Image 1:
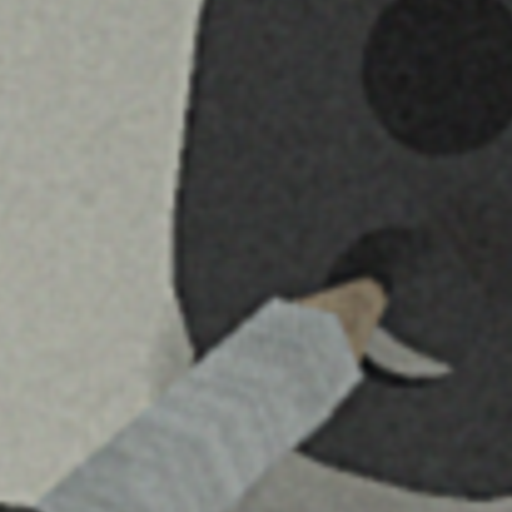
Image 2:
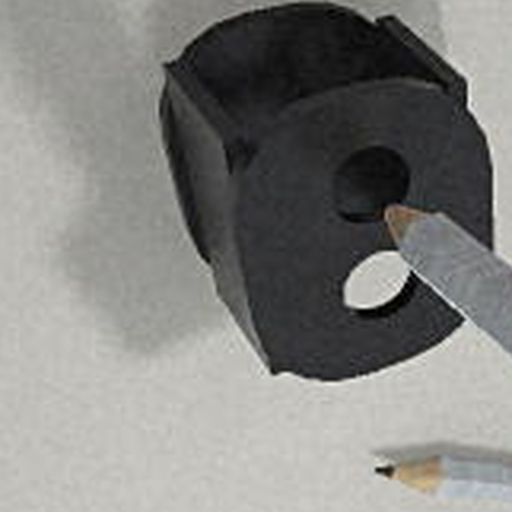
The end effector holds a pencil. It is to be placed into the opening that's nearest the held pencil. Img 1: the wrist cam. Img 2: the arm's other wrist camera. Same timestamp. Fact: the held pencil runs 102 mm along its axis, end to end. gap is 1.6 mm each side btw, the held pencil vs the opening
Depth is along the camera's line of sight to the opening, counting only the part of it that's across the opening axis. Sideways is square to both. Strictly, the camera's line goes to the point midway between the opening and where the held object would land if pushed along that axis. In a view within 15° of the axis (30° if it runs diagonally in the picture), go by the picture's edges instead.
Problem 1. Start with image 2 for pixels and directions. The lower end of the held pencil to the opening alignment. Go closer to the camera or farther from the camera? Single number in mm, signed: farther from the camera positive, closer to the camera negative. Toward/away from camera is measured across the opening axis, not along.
-2.6

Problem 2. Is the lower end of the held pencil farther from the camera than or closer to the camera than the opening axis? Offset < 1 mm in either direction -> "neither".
Farther

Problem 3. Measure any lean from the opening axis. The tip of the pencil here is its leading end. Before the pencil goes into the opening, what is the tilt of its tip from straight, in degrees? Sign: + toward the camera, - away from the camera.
-6.6°

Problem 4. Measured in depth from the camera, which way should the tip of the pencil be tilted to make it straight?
Toward the camera
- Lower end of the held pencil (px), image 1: (387, 279)
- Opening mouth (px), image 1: (399, 308)
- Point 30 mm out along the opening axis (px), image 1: (231, 423)
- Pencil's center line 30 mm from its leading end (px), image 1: (204, 446)
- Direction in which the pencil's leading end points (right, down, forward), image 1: [0.57, -0.50, 0.65]
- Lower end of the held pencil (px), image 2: (382, 204)
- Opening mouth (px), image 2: (371, 186)
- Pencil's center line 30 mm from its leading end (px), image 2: (480, 286)
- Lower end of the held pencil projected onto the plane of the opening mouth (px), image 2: (377, 199)
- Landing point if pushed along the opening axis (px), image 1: (395, 274)

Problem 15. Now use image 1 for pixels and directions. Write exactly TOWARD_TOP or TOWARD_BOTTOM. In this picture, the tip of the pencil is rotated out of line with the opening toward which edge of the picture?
TOWARD_TOP

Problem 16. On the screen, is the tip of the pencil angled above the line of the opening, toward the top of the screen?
Yes
